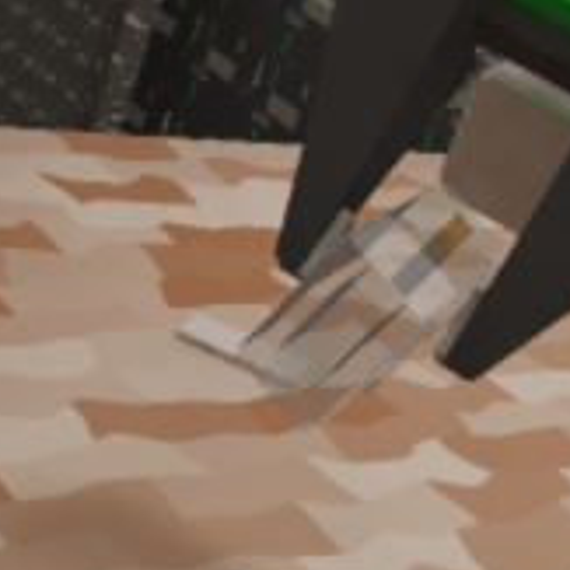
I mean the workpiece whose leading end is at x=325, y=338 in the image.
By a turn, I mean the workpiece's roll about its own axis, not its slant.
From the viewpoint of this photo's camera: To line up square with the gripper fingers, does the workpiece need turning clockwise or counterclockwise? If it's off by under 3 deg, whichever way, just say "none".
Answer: Counterclockwise
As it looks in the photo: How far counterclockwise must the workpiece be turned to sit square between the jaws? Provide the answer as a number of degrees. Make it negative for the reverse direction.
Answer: 20
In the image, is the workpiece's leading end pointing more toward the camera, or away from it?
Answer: Toward
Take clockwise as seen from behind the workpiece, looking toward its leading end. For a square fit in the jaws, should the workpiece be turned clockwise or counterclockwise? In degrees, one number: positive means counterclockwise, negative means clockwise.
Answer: -20
